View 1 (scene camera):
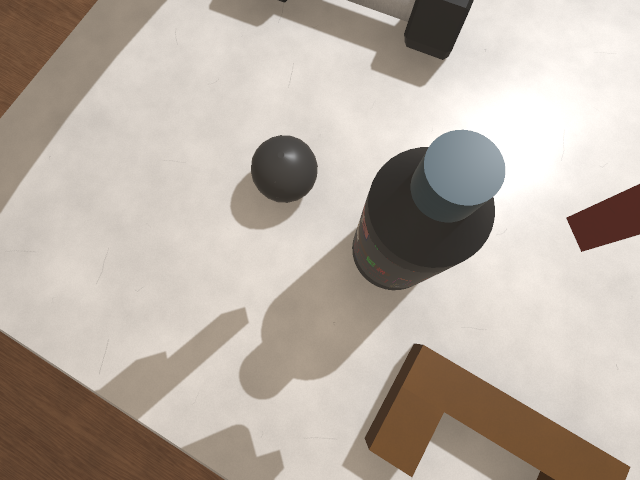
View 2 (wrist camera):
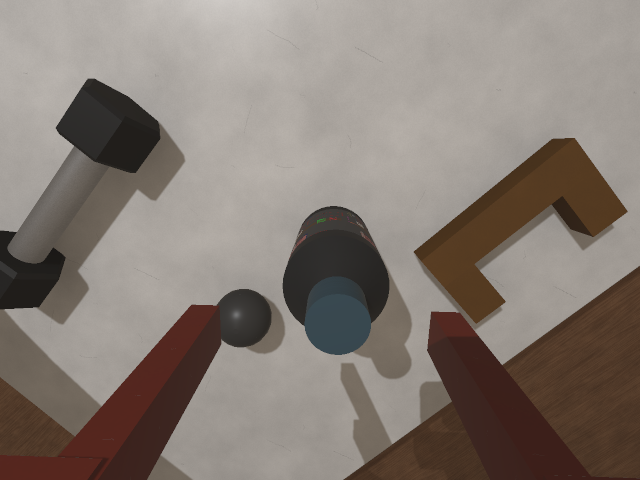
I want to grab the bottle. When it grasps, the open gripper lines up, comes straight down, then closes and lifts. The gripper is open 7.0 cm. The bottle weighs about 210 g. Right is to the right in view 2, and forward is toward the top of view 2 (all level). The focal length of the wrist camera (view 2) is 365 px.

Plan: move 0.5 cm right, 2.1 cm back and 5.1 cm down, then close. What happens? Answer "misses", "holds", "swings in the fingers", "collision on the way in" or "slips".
holds

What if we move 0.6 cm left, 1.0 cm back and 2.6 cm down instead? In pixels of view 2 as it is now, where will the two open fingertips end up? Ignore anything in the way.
[225, 317] and [395, 322]

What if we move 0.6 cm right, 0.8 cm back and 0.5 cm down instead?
[243, 339] and [440, 345]
